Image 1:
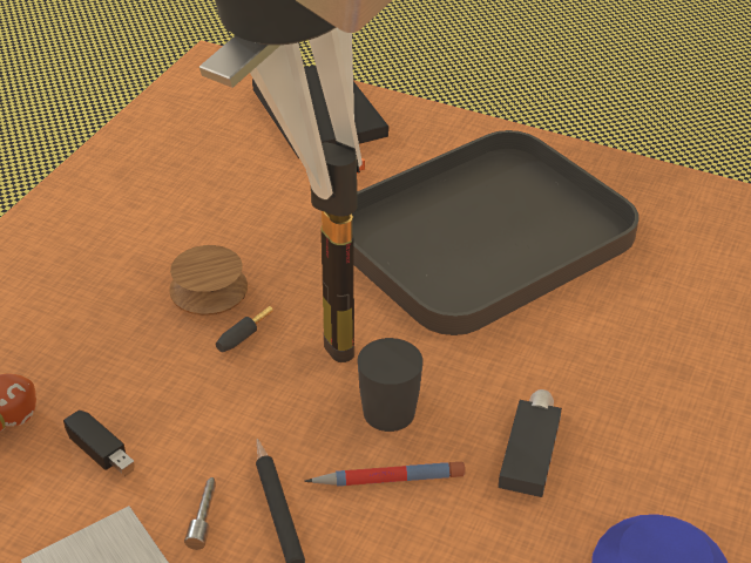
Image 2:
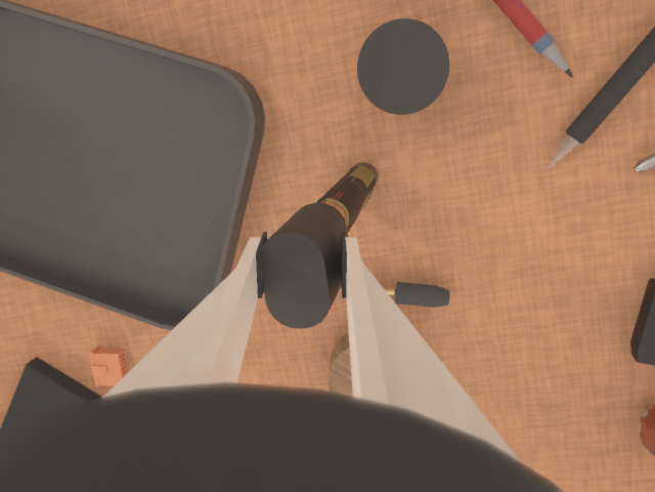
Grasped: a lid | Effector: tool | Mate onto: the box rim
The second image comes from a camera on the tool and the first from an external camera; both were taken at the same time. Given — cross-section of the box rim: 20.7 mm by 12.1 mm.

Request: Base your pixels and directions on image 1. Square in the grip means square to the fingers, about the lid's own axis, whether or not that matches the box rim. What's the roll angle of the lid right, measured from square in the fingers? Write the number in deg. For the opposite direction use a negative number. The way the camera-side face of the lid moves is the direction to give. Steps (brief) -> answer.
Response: Across its leading end, its midline runs from [314, 197] to [354, 211]
Square in the fingers, that would run from [316, 196] to [352, 213]
So it's rolled about 8° right
So: 8

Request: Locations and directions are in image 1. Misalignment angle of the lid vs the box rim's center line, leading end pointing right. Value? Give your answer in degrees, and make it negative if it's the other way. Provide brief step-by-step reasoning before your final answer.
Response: Leading end at [334, 204]
30 mm back along its center line: [332, 157]
If it were straight, that would be at [333, 158]
The difference has a component of 0.8 px left
At about 1.95 px/mm, that's 0.8 / 1.95 = 0.4 mm
Its back end leans asin(0.4 / 30) = 1° that way, so its leading end points right
So: 1

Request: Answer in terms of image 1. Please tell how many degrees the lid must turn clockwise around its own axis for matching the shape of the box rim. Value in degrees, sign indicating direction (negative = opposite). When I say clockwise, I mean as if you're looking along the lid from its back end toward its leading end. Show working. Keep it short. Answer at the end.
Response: Across its leading end, its midline runs from [314, 197] to [354, 211]
Matched to the box rim, that would run from [322, 192] to [346, 216]
So it's rolled about 30° counterclockwise
So: 30

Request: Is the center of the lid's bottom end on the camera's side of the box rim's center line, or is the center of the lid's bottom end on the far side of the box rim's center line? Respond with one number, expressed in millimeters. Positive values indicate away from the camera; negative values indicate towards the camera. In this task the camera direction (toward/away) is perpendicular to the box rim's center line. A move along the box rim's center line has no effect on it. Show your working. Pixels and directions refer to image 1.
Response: Image 1: leading end at [334, 204], box rim at [336, 212]
Image 2: leading end at [321, 243], box rim at [315, 240]
Let g be the gap along the axis, d the offset away from image 1's camera, and s the offset to the right in image 1
s ≈ -1.3 mm
In image 1 it looks 4.3 mm out along the axis: 0.79 g + 0.62 d = 4.3
In image 2 it looks -0.2 mm out along the axis: 0.33 g + 0.92 d - 0.21 s = -0.2
Solving: g = 8.1 mm, d = -3.4 mm
So: -3.4

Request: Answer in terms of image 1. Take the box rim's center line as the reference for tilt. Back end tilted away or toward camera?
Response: away

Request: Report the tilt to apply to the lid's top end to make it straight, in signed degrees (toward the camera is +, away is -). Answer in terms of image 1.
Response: +2°
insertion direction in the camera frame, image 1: [-0.01, 0.75, 0.66]
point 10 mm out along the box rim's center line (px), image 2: [308, 249]
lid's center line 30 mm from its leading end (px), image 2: [296, 278]
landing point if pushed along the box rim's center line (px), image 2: [326, 236]
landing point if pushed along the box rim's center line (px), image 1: [334, 216]

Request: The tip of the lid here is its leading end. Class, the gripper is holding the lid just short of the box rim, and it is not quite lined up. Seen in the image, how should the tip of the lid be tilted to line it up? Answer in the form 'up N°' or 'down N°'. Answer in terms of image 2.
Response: down 2°

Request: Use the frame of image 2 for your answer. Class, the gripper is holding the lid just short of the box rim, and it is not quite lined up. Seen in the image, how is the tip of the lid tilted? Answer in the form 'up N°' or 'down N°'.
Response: up 2°
